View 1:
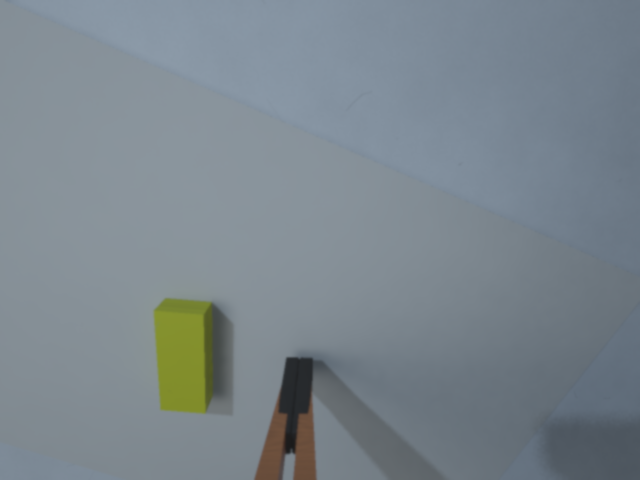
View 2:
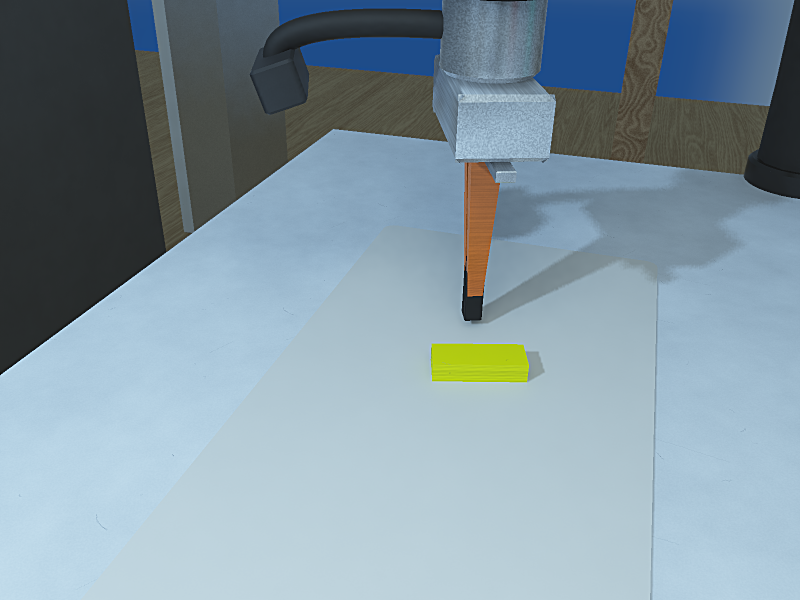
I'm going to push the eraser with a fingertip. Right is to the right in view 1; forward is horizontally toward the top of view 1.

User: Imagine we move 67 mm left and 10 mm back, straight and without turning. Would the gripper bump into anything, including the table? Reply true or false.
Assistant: true

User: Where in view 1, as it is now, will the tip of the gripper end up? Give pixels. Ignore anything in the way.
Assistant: (161, 383)

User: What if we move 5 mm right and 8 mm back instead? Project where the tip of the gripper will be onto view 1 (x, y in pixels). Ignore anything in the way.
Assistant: (309, 380)

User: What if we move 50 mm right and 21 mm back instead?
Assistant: (401, 403)
